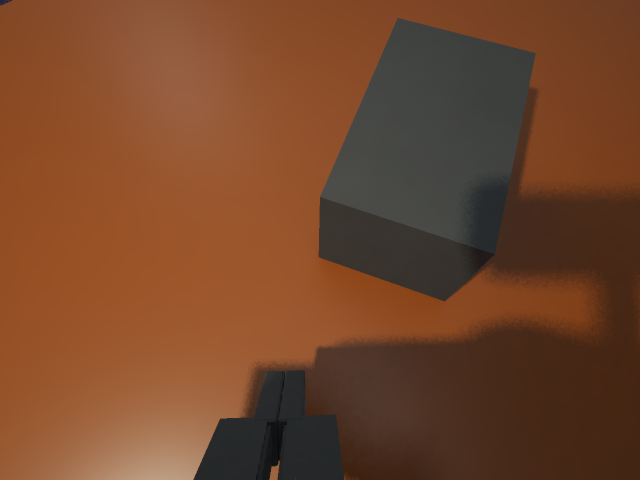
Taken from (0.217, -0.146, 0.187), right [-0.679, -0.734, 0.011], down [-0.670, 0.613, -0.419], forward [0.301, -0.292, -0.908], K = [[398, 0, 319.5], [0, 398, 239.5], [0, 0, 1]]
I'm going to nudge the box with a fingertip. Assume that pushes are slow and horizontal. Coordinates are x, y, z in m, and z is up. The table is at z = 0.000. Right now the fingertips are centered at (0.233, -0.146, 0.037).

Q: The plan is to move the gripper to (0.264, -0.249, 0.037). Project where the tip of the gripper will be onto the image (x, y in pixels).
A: (412, 170)

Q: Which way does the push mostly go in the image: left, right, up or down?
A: up

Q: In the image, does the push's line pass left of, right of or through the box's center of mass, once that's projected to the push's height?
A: Through it

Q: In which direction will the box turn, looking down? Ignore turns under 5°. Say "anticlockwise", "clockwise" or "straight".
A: straight

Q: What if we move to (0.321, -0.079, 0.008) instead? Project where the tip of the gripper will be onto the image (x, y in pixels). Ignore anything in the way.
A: (41, 347)

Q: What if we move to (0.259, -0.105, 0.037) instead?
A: (145, 413)

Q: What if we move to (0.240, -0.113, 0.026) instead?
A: (204, 442)

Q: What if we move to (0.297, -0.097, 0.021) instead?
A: (90, 353)

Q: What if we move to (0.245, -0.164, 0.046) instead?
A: (299, 321)

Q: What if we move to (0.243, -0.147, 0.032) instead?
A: (272, 365)
